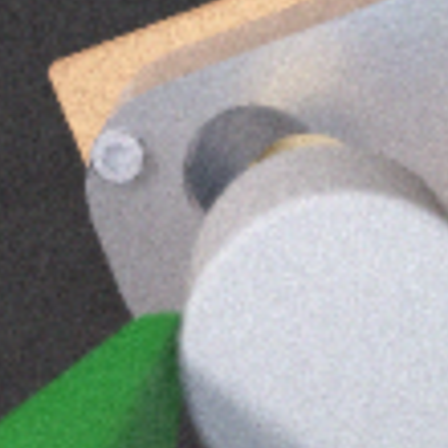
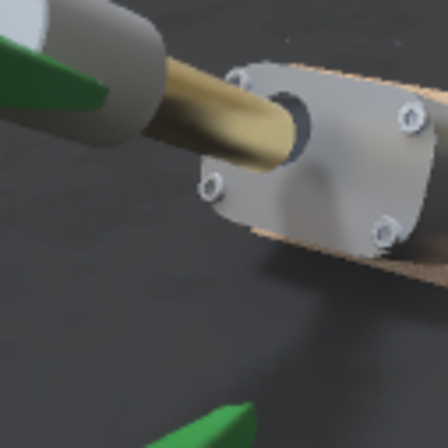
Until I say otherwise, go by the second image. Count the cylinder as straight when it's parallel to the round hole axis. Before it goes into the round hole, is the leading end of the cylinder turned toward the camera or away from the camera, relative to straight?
away

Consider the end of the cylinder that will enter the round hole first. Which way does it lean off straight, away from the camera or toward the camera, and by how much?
Away from the camera, 4°

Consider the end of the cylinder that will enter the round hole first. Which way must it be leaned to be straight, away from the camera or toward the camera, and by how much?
Toward the camera, 4°

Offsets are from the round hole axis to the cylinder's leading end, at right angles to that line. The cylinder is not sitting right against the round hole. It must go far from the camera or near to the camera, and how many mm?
Far from the camera, by 5.4 mm.

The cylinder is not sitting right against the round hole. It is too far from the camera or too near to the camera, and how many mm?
Too near to the camera, by 5.4 mm.

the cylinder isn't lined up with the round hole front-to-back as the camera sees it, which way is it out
forward, toward the camera

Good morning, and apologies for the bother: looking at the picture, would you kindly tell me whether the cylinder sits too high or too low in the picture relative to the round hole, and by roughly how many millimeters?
Too low, by 2.1 mm

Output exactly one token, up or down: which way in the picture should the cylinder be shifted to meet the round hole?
up

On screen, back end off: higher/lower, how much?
Higher, 4°

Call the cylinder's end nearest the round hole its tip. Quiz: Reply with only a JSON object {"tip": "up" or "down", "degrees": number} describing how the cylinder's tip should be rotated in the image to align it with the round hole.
{"tip": "up", "degrees": 4}
